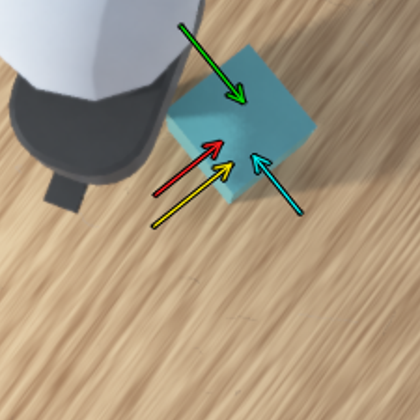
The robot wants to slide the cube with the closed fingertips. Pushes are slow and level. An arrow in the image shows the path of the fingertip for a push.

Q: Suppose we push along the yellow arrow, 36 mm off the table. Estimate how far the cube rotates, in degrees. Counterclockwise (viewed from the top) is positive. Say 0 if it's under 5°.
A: 15
